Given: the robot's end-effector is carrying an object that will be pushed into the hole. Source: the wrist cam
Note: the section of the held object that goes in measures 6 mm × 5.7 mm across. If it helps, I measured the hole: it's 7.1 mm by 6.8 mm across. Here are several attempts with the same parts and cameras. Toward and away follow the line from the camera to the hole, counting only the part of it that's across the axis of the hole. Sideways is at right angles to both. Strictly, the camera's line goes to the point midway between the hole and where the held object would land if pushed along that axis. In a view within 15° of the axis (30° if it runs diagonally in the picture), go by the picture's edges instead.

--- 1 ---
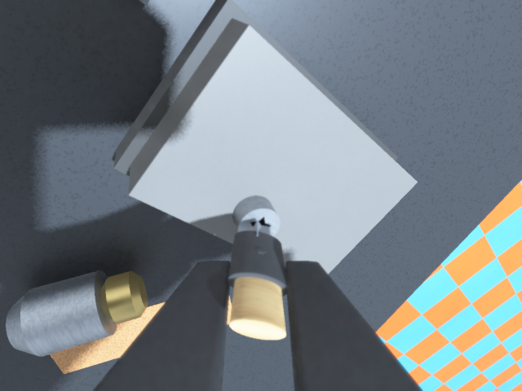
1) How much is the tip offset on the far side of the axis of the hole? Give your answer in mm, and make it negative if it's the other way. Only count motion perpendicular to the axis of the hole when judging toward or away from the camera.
-1.2
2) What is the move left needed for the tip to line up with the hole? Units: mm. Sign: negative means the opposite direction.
-0.7
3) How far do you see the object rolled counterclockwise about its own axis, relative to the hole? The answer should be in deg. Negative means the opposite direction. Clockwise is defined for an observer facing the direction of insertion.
24
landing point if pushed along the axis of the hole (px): [255, 225]
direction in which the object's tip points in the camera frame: [-0.01, -0.32, 0.95]
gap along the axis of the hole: 2.4 mm

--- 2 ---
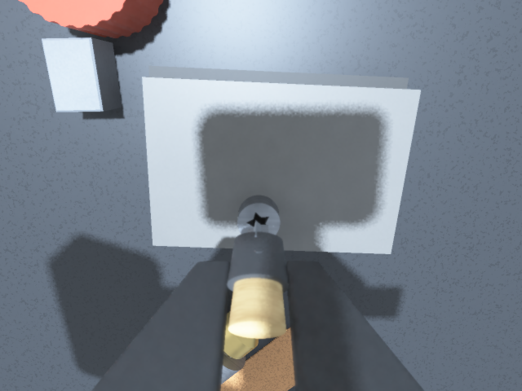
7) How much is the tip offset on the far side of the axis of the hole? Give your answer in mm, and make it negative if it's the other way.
0.0
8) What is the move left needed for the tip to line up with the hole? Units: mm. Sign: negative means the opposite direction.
0.1
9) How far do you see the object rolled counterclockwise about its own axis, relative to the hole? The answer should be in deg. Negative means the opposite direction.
0
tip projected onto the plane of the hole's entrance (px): [258, 223]
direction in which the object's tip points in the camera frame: [0.00, -0.32, 0.95]
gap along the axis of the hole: 5.0 mm

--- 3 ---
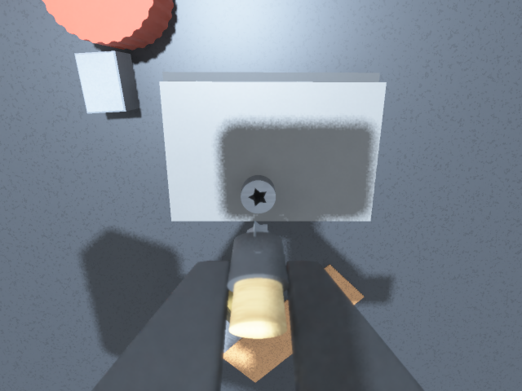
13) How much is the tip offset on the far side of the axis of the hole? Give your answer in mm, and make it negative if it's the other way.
0.0
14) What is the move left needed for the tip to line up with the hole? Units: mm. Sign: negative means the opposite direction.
0.0
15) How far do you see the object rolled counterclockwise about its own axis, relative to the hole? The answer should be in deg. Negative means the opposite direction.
0
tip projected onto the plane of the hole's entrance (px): [258, 197]
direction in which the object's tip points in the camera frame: [-0.01, -0.32, 0.95]
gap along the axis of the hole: 28.8 mm

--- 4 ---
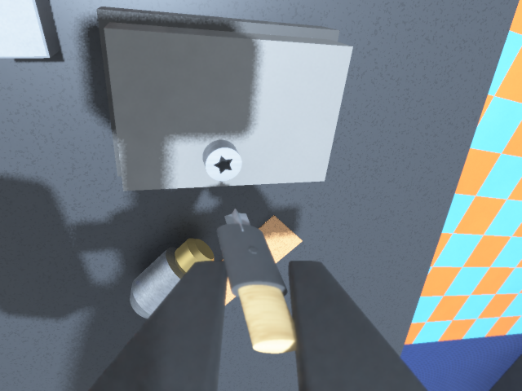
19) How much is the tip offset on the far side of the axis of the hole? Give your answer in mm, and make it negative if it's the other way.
1.0
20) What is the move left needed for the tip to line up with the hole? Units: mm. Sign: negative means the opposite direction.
-2.8
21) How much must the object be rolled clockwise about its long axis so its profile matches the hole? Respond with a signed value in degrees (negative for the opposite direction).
-14
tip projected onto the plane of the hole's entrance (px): [217, 170]
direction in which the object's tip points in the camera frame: [-0.25, -0.51, 0.83]
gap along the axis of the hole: 29.8 mm

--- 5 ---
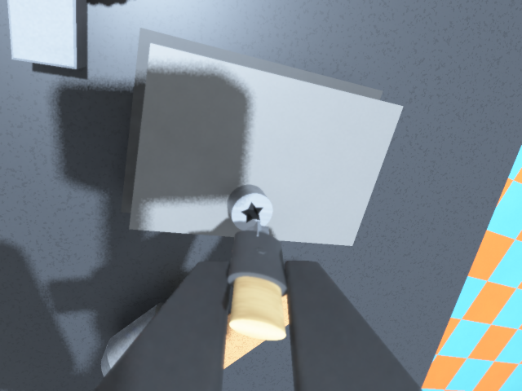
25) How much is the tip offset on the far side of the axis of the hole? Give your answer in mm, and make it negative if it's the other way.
1.6
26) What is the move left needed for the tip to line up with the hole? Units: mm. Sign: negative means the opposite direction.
-1.0
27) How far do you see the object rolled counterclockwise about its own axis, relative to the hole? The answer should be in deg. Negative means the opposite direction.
-3
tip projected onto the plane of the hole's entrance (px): [251, 218]
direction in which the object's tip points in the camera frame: [-0.01, -0.32, 0.95]
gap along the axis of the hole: 7.3 mm

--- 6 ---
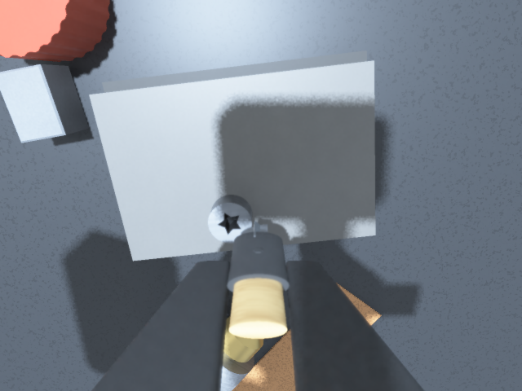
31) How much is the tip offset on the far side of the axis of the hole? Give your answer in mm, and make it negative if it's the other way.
0.0
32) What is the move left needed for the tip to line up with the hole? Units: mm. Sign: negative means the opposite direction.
8.3
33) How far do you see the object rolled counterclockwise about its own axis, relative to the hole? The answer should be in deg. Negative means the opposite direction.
-7
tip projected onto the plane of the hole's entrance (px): [258, 226]
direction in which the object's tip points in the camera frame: [-0.01, -0.32, 0.95]
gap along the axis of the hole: 2.7 mm

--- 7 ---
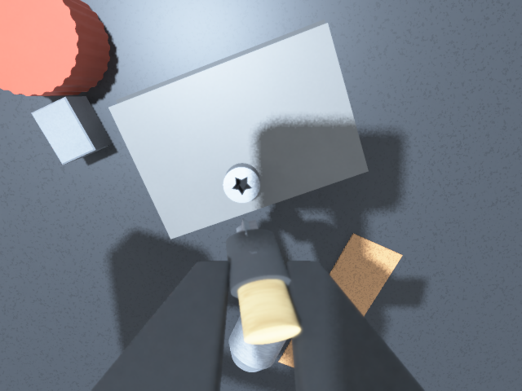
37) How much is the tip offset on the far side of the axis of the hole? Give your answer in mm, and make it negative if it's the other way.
5.2
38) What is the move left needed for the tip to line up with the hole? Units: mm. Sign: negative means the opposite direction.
3.2
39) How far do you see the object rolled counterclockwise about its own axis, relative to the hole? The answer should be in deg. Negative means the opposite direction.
-13
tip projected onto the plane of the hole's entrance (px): [249, 200]
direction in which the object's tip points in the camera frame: [-0.14, -0.37, 0.92]
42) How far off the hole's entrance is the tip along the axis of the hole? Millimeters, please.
Can't tell exactly when looking along the axis: about 20 to 33 mm. A look from the side would help.

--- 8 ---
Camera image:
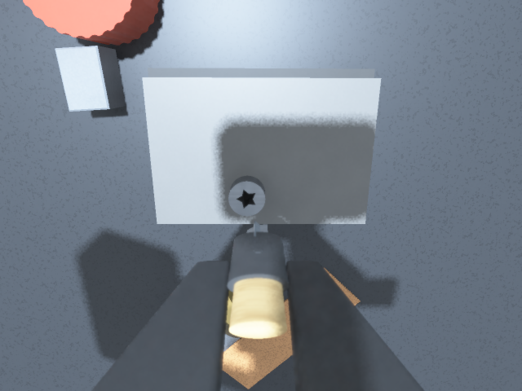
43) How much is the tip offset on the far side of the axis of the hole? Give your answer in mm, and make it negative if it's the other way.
1.1
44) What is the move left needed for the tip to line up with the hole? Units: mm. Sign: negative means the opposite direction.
4.0
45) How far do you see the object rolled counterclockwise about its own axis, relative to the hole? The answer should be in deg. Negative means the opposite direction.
0
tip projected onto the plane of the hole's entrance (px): [258, 202]
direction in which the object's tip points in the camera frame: [-0.01, -0.32, 0.95]
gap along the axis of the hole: 23.1 mm
